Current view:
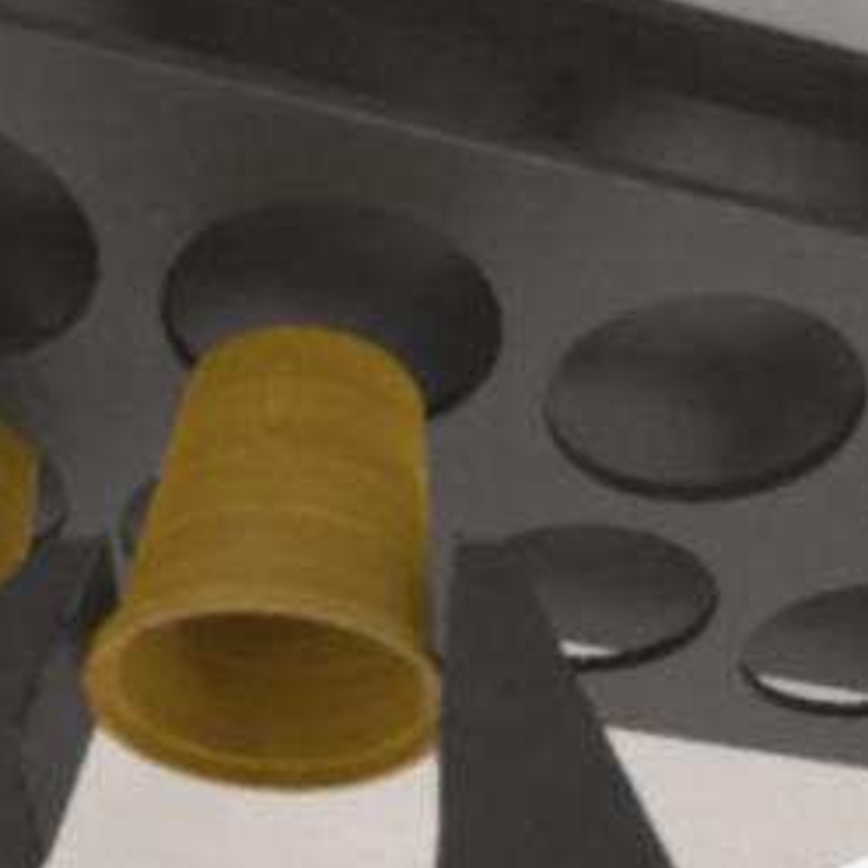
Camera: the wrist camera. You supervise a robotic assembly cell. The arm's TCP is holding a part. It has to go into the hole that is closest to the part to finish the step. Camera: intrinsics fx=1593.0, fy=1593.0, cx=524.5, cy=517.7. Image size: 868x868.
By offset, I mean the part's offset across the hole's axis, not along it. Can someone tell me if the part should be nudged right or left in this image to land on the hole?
It should be nudged right.
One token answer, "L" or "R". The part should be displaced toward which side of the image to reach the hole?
R
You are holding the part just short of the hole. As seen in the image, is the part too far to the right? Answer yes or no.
No
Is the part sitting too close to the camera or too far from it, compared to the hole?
Too far
